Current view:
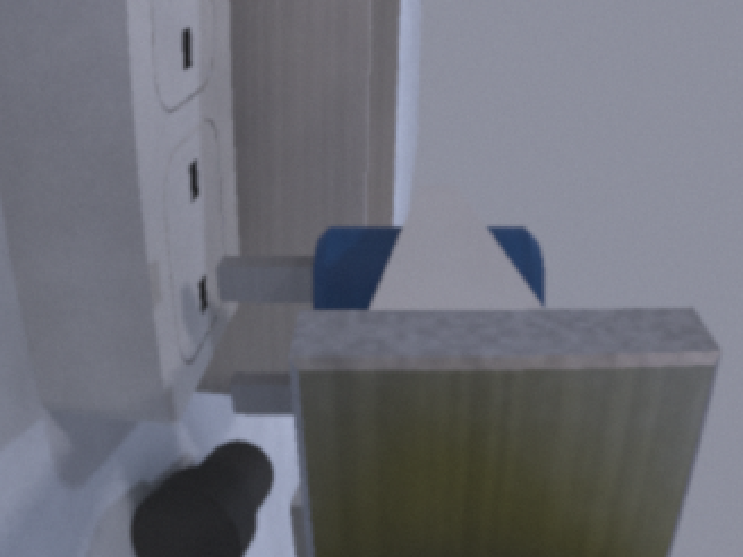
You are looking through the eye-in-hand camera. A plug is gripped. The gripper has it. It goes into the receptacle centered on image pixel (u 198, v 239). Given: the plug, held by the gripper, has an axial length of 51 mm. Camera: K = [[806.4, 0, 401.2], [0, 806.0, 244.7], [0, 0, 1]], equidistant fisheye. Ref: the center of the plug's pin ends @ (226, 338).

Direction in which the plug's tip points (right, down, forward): [-1.00, 0.00, 0.00]
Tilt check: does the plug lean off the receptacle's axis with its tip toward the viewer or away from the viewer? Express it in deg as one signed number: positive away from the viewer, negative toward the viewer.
-2
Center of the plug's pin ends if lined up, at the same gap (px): (241, 241)
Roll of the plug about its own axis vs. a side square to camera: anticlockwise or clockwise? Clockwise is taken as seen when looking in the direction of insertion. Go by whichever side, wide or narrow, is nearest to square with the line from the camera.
Anticlockwise
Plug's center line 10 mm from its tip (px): (285, 339)
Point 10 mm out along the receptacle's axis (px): (253, 242)
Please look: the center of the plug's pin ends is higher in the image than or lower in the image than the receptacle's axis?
Lower
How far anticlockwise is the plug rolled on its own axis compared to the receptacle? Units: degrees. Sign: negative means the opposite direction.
0
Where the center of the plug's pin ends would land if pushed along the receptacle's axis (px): (181, 335)
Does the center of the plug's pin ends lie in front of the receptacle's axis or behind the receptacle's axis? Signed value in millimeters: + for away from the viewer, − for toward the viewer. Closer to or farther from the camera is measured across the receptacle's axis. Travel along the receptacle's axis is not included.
-7
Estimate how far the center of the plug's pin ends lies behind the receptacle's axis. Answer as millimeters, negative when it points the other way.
-7
